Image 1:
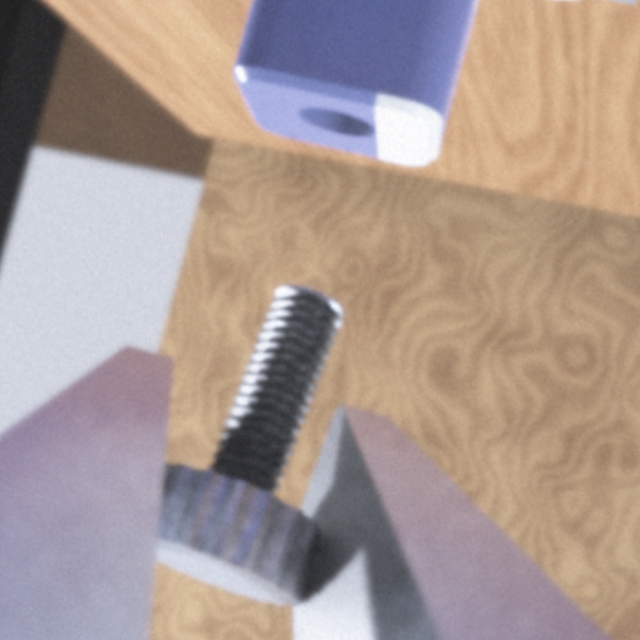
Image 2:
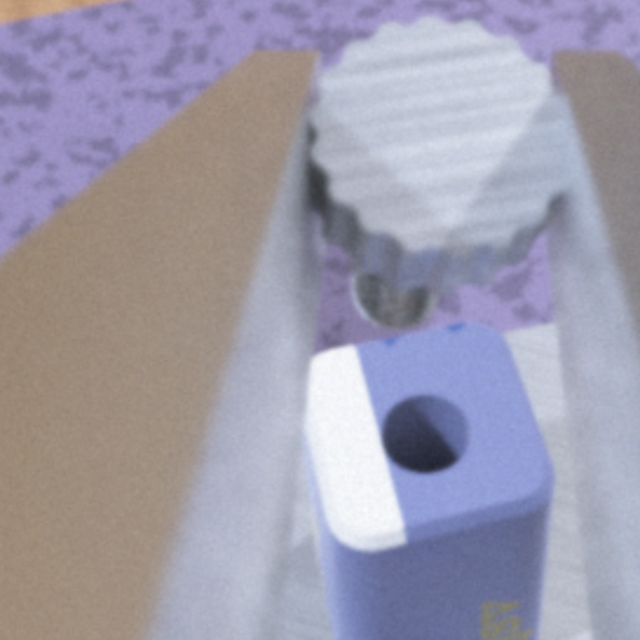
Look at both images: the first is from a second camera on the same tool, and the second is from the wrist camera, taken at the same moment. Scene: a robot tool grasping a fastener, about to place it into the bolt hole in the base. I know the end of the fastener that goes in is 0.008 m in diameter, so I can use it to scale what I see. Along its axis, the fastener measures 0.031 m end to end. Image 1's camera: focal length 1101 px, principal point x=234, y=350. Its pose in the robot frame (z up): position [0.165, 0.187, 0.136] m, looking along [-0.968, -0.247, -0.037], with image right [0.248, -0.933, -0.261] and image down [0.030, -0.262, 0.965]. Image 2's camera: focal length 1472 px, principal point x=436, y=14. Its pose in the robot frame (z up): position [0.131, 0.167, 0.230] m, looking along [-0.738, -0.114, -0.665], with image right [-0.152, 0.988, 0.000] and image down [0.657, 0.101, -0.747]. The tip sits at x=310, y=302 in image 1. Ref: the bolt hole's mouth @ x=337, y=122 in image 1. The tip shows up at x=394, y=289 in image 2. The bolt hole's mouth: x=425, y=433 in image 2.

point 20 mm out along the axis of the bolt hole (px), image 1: x=288, y=302
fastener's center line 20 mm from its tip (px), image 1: x=246, y=469
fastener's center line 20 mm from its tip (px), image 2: x=423, y=194
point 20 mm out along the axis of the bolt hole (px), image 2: x=424, y=306
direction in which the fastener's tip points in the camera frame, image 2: [-0.14, 0.53, 0.84]
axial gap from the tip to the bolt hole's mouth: 19.1 mm
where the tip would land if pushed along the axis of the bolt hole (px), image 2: x=398, y=410
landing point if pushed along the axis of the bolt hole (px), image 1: x=355, y=134
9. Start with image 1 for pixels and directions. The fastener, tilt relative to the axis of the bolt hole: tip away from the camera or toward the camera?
away
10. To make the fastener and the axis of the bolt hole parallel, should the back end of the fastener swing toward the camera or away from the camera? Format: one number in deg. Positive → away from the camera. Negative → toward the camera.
+17
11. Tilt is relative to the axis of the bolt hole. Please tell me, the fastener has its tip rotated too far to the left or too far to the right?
Too far to the right.
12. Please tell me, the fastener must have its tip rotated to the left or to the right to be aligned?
To the left.
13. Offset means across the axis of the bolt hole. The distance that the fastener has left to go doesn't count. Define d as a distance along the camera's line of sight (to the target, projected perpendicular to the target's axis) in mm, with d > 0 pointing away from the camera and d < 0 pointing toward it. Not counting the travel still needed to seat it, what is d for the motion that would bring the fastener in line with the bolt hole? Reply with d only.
-2.9
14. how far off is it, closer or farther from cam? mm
farther, 2.9 mm
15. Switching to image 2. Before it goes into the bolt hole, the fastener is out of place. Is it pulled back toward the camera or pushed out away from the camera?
Pushed out
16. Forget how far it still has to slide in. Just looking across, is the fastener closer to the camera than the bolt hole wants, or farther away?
farther away
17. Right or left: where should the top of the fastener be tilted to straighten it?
left
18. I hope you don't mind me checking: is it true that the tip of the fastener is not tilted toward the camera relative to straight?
Yes
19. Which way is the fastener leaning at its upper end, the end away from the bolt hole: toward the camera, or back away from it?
Toward the camera
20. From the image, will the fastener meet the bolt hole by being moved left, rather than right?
No
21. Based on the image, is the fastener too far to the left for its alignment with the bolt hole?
Yes
